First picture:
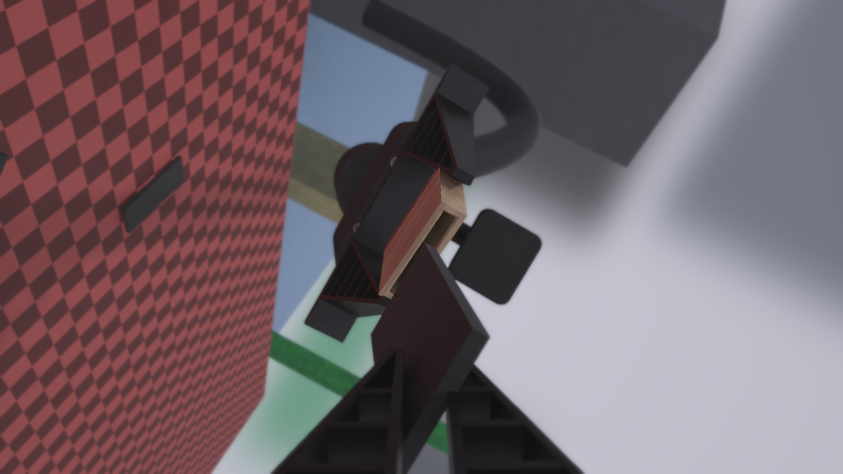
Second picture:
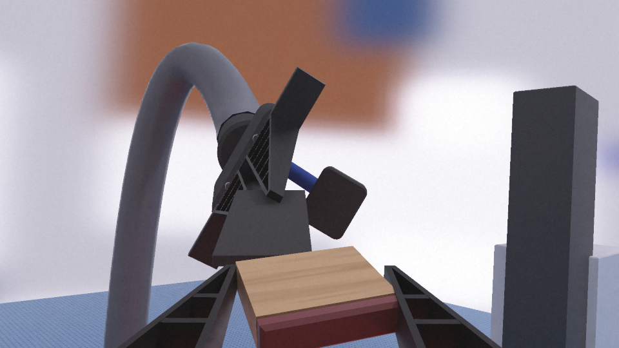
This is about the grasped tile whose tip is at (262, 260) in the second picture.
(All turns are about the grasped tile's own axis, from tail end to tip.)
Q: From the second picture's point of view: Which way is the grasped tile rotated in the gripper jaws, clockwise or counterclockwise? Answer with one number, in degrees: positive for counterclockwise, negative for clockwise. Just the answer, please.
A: +31

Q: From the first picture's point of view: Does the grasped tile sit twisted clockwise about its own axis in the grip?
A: yes
